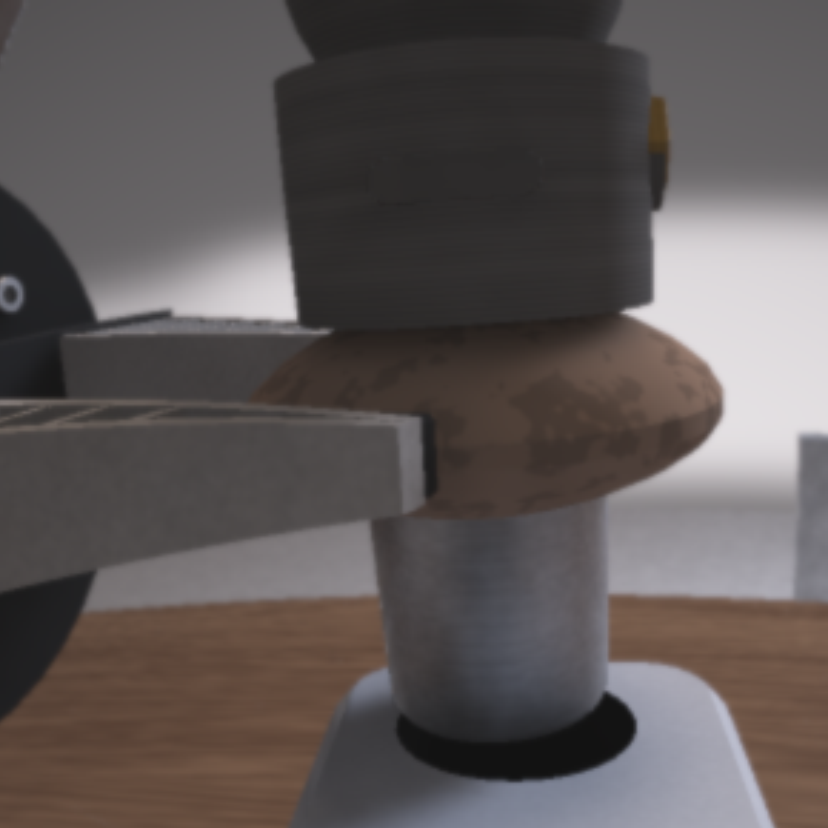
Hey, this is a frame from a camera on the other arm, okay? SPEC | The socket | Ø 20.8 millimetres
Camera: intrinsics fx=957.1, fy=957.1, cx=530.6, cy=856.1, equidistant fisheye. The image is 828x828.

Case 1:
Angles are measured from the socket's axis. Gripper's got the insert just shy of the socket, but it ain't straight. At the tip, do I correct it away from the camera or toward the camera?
Toward
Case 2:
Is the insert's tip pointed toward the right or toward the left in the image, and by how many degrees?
Toward the right, 2.5°
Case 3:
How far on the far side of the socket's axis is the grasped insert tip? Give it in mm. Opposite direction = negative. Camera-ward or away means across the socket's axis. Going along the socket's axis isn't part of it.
3.0
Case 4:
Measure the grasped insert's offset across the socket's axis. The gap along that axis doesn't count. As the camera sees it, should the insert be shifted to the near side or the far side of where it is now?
the near side
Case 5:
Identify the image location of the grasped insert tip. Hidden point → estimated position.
x=500, y=687
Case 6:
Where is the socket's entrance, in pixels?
x=516, y=721
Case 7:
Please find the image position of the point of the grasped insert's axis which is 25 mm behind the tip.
x=481, y=407
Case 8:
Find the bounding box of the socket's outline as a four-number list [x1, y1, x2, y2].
[396, 673, 636, 781]
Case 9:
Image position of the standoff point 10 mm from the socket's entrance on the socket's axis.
x=515, y=612
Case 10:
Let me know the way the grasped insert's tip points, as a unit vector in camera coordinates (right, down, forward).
[0.04, 0.77, 0.63]
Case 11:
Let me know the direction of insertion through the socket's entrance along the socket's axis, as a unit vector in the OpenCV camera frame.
[0.00, 0.82, 0.57]
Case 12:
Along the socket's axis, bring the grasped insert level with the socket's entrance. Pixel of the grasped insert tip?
x=500, y=706
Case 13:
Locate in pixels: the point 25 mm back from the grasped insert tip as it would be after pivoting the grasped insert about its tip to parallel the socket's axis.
x=496, y=403
